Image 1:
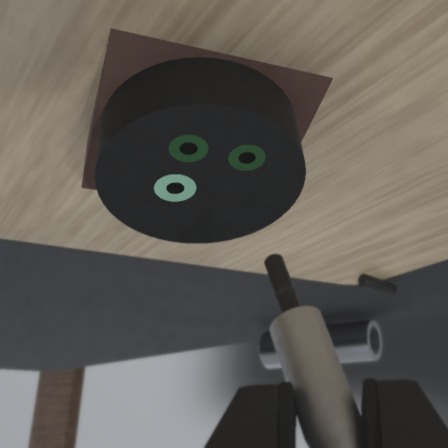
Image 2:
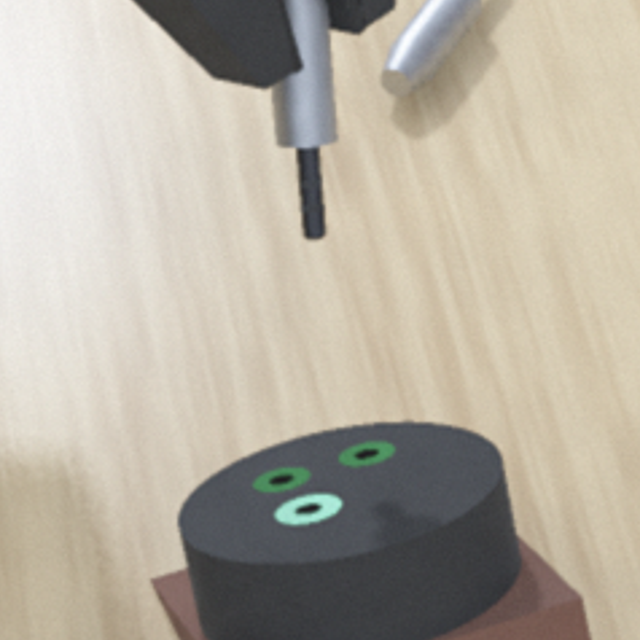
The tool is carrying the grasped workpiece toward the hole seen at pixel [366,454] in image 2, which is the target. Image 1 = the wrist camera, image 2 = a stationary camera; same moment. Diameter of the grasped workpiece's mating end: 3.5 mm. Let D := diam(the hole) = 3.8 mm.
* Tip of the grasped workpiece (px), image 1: (272, 258)
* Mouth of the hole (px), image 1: (247, 157)
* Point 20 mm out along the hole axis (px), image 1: (255, 229)
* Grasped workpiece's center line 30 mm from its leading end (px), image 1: (327, 411)
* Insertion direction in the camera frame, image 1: [-0.17, -0.73, 0.66]
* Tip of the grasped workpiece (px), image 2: (314, 238)
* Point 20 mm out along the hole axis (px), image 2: (341, 325)
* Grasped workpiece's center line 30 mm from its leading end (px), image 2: (298, 30)
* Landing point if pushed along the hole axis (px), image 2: (355, 439)
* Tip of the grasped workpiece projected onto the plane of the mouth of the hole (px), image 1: (257, 137)

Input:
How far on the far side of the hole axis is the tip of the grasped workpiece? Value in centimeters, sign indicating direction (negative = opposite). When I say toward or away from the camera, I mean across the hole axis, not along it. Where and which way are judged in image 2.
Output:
+0.62

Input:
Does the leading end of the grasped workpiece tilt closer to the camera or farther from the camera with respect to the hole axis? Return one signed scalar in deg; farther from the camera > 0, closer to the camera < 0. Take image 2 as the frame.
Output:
-8

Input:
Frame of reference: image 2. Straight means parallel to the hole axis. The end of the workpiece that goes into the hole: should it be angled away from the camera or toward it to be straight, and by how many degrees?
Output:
Away from the camera, 8°

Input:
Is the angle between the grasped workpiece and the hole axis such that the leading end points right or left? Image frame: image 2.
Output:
Left

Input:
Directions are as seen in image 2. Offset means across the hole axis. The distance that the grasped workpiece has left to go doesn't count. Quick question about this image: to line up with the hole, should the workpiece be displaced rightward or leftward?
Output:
It should be displaced rightward.

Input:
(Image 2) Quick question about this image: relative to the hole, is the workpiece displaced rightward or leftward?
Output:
It's displaced leftward.
